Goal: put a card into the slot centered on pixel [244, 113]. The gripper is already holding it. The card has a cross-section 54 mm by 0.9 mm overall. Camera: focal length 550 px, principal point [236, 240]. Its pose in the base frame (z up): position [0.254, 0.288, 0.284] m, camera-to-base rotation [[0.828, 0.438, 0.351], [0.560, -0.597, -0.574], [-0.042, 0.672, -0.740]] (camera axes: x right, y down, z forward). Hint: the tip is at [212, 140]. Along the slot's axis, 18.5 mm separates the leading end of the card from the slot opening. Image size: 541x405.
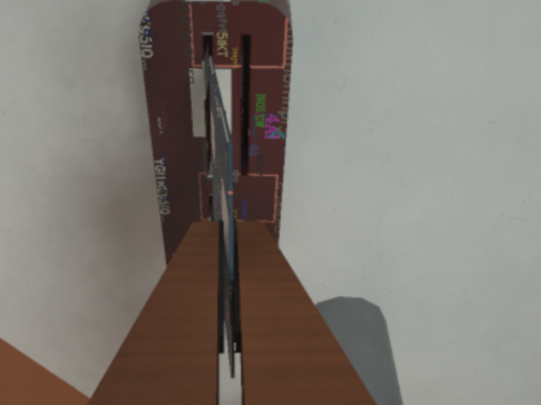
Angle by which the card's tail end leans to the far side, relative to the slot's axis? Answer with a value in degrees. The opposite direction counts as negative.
-15
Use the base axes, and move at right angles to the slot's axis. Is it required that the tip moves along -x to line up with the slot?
No
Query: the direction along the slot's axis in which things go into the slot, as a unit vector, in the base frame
[0.00, 0.00, -1.00]
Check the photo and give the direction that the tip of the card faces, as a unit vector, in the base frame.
[0.04, -0.27, -0.96]
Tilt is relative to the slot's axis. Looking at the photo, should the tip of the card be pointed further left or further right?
It should be pointed further right.
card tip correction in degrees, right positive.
6
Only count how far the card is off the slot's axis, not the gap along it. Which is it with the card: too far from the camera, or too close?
Too far from the camera, 1.0 mm.
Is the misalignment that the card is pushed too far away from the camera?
Yes
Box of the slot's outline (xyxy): [240, 35, 250, 177]
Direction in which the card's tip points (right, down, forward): [-0.08, -0.47, 0.88]
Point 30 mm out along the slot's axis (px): [241, 160]
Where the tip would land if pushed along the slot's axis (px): [216, 112]
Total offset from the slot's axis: 10.2 mm
